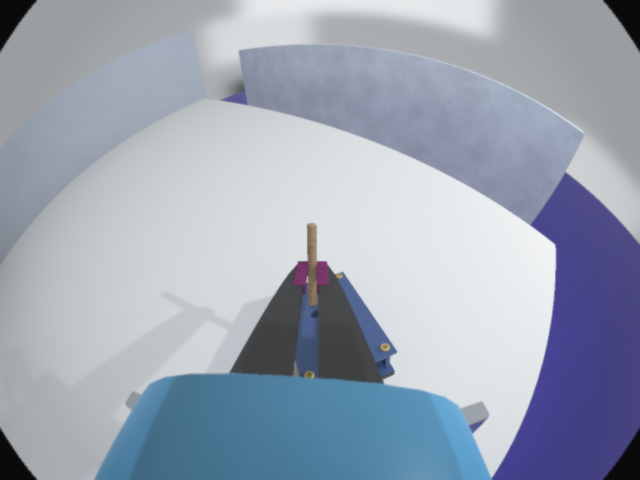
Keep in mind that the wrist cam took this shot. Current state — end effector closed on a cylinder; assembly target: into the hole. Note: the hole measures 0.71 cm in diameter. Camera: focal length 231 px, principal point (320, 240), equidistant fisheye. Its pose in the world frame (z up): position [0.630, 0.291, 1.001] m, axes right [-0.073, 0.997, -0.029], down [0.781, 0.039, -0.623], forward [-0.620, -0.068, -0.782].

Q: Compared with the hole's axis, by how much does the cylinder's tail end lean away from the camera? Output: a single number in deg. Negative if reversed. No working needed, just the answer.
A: 9
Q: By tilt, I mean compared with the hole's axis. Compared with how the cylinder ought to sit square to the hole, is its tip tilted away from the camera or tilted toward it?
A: Toward it
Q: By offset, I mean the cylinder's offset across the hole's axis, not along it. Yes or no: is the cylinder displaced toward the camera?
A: No
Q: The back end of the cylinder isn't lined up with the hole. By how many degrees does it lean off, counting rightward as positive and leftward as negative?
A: +11°
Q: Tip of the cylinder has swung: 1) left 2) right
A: 1
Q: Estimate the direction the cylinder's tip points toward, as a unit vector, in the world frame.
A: [0.55, 0.02, -0.83]
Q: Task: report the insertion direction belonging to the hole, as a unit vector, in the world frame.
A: [0.37, 0.16, -0.91]
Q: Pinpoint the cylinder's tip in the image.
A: (312, 304)
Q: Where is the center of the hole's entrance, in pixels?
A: (314, 314)
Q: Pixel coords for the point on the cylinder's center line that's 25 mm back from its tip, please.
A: (312, 272)
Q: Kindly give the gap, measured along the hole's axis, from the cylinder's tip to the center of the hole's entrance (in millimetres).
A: 7.2
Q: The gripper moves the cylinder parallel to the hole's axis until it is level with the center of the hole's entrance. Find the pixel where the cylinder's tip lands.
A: (314, 311)
